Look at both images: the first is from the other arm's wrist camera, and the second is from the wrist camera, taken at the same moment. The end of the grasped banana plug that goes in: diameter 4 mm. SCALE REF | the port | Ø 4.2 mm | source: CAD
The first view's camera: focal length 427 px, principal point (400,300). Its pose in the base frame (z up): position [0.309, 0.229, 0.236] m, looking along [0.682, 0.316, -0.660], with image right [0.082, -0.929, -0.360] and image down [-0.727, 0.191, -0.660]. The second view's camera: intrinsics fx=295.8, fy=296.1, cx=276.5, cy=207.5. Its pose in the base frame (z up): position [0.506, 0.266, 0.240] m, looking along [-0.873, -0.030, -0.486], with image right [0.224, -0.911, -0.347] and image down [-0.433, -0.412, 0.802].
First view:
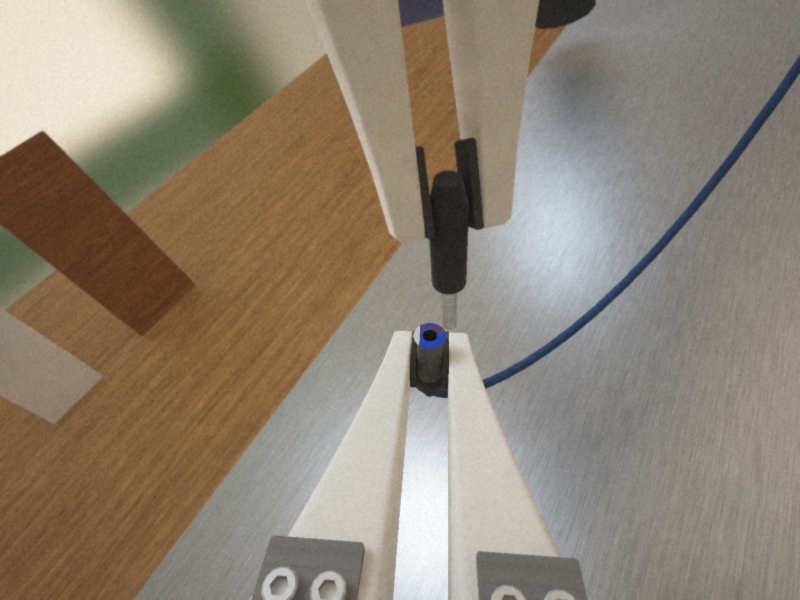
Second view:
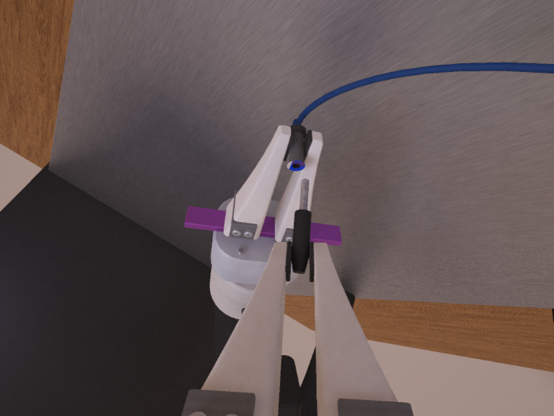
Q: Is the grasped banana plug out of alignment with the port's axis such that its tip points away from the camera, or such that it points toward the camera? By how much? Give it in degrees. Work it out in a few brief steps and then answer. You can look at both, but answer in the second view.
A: Tip at (305,179)
30 mm back along its center line: (301,236)
If it were straight, that would be at (305,235)
The difference has a component of 1.5 px away from the camera
At about 0.8 px/mm, that's 1.5 / 0.8 = 1.9 mm
Its back end leans asin(1.9 / 30) = 4° that way, so its tip points toward the camera
So: 4° toward

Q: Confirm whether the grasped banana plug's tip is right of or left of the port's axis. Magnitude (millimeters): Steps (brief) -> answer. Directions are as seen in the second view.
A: Tip at (305,179), port at (296,166)
Gap along the axis ≈ 6.6 mm
Pushed straight in, it lands at (305,169)
Its miss has a component of 9.3 px right
Scale that way ≈ 1.95 px/mm
Offset = 9.3 / 1.95 = 4.8 mm
So: 4.8 mm right

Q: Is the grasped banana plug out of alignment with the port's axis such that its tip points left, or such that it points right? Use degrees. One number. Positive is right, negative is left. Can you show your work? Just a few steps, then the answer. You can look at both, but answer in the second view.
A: Tip at (305,179)
30 mm back along its center line: (301,236)
If it were straight, that would be at (305,235)
The difference has a component of 4.2 px left
At about 2.16 px/mm, that's 4.2 / 2.16 = 1.9 mm
Its back end leans asin(1.9 / 30) = 4° that way, so its tip points right
So: 4

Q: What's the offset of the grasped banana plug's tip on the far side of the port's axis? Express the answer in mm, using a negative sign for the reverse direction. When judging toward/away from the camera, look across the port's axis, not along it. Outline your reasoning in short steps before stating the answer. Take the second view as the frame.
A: The second view: tip at (305,179), port at (296,166)
The first view: tip at (449,324), port at (429,335)
Let g be the gap along the axis, d the offset away from the second view's camera, and s the offset to the right in the second view
s ≈ 4.8 mm
In the second view it looks 7.0 mm out along the axis: 0.82 g + 0.57 d - 0.01 s = 7.0
In the first view it looks 2.9 mm out along the axis: 0.62 g - 0.75 d + 0.2 s = 2.9
Solving: g = 6.6 mm, d = 2.9 mm
So: 2.9
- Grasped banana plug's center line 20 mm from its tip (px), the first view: (448,275)
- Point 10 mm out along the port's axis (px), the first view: (429,312)
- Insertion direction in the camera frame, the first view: [0.05, 0.69, 0.73]
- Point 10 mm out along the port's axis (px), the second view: (295,182)
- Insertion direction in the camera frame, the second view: [0.04, -0.89, 0.45]
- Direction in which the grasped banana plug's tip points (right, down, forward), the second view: [0.10, -0.92, 0.39]
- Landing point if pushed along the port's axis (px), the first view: (448,339)

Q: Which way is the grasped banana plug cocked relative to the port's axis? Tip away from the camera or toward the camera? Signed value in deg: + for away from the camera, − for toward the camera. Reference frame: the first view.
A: 5

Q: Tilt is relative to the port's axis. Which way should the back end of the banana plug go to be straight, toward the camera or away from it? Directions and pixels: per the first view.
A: Away from the camera, by 5°.
